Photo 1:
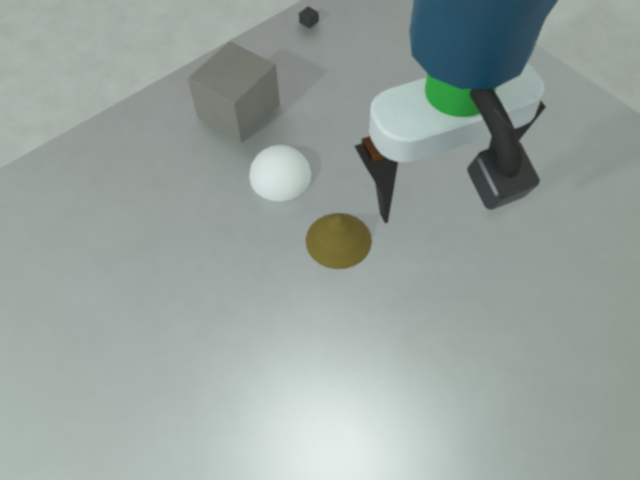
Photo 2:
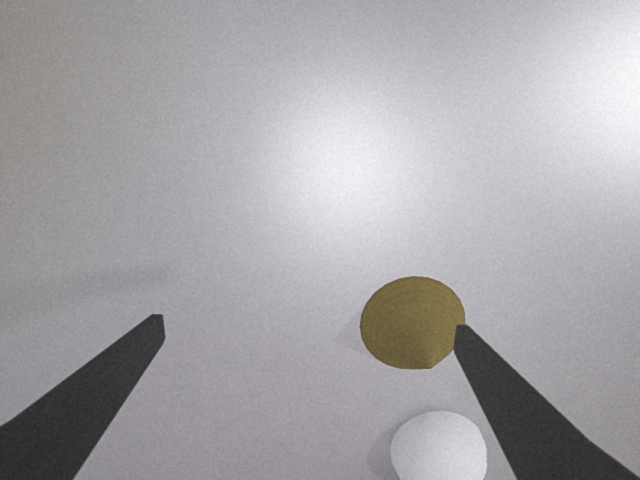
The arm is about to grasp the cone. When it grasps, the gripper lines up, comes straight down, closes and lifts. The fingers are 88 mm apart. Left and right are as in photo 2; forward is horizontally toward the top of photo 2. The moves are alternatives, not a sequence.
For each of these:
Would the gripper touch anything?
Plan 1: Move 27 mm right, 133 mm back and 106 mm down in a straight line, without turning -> Yes.
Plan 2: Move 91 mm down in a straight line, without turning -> No.
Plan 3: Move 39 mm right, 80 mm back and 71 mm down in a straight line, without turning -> No.
